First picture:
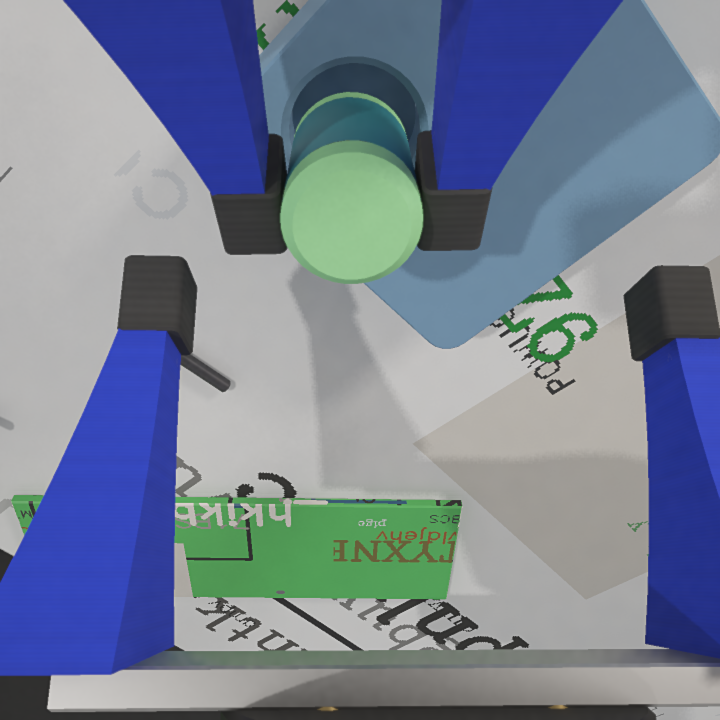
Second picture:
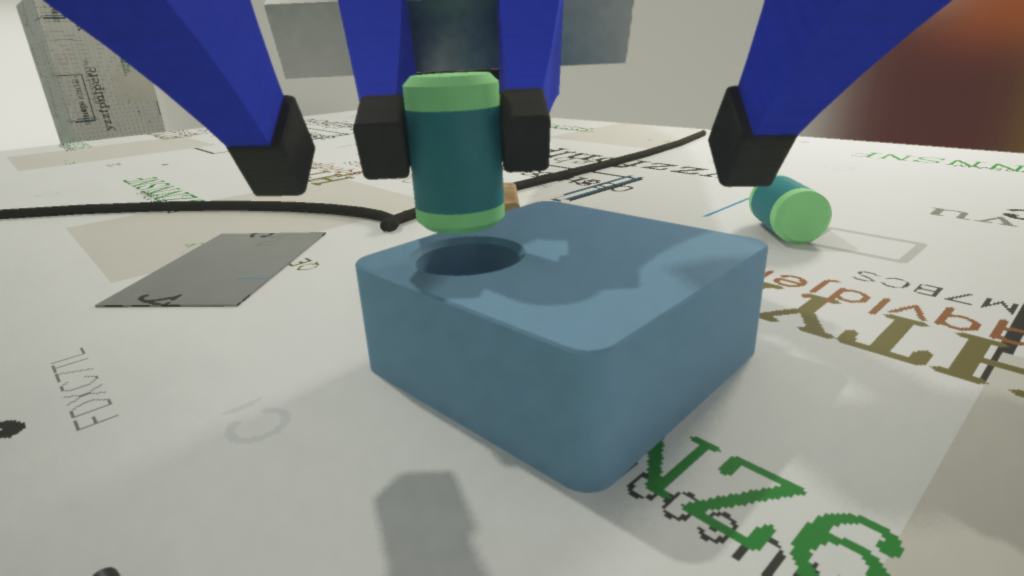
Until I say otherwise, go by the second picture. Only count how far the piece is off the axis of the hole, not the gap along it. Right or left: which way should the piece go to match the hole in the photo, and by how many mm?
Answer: Right, 0.9 mm
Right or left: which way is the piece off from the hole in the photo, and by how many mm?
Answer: Left, 0.9 mm
